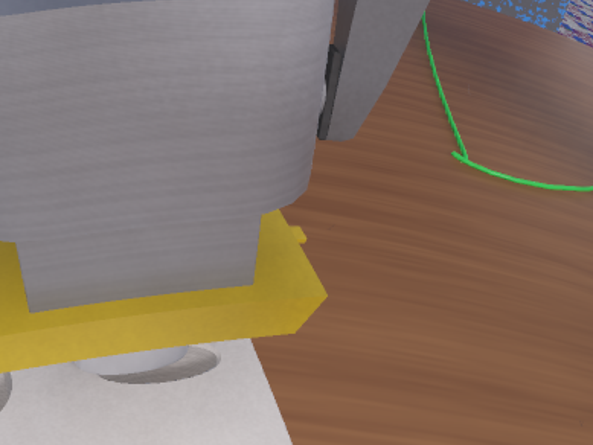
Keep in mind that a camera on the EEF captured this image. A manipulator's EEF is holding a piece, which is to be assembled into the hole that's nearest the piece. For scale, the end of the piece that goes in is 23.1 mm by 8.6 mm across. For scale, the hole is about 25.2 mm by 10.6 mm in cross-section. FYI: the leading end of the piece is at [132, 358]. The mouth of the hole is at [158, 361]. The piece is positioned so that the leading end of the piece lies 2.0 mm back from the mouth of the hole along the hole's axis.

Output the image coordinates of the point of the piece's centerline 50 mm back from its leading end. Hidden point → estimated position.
[120, 135]
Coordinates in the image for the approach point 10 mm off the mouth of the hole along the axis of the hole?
[160, 325]
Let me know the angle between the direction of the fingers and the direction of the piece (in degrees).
2°
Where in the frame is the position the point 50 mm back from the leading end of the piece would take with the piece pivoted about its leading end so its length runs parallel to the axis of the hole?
[132, 134]
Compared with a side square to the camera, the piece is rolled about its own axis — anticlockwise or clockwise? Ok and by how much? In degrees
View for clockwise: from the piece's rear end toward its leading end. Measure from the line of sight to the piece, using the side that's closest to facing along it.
Anticlockwise, 7°
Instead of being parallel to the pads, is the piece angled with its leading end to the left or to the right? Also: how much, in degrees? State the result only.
Right, 2°
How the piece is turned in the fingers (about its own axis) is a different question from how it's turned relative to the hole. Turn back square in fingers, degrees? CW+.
+8°
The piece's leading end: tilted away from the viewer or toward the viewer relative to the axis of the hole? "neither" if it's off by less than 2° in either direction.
neither
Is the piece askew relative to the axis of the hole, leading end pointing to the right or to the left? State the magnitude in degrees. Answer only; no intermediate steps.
Right, 2°
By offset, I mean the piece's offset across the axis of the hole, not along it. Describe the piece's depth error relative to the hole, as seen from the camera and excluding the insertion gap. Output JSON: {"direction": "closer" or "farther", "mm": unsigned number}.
{"direction": "closer", "mm": 1}
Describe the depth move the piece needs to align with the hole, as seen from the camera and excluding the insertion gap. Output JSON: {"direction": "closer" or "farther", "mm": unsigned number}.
{"direction": "farther", "mm": 1}
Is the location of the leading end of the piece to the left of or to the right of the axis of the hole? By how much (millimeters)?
Left, 5 mm
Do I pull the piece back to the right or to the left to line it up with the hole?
right
